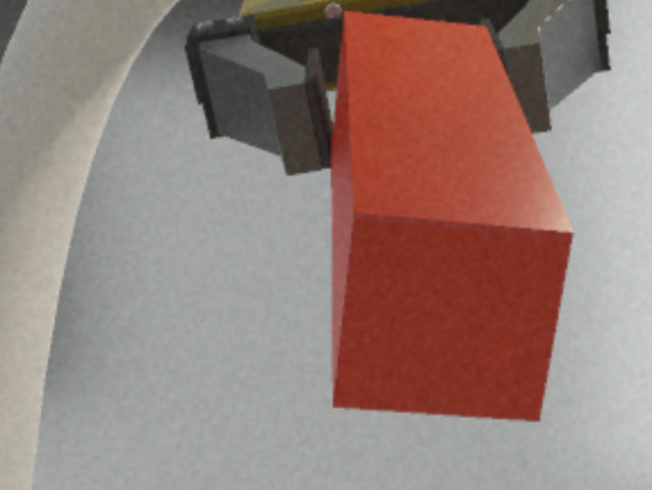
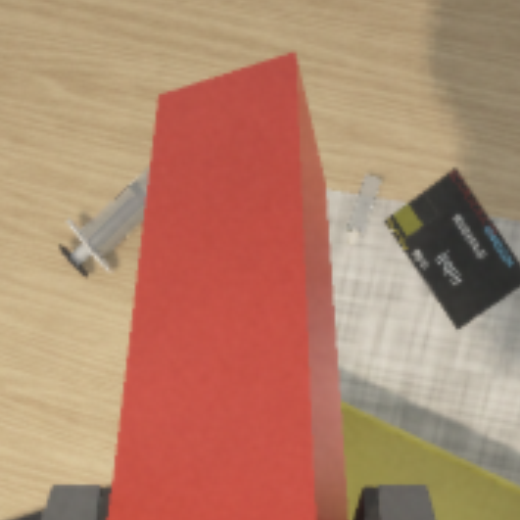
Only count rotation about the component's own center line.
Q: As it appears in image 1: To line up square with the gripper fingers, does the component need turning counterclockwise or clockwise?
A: Counterclockwise
